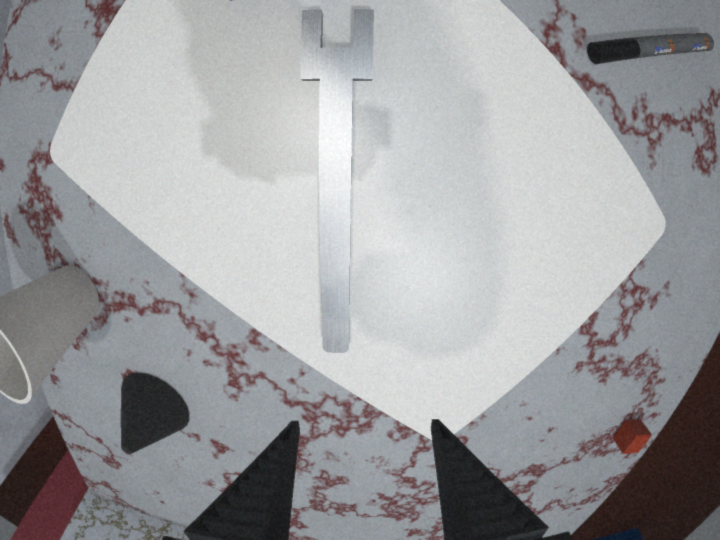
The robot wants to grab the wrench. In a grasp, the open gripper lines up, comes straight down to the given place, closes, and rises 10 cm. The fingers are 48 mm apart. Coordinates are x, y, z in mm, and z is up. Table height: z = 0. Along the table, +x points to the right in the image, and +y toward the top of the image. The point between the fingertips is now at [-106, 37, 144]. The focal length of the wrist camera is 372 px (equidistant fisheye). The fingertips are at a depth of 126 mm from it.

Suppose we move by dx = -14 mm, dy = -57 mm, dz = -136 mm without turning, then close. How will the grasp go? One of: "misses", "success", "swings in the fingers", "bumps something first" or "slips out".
swings in the fingers

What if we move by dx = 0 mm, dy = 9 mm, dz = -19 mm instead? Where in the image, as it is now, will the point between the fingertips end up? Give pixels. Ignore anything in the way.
[365, 376]

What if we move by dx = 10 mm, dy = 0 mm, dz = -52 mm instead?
[385, 347]
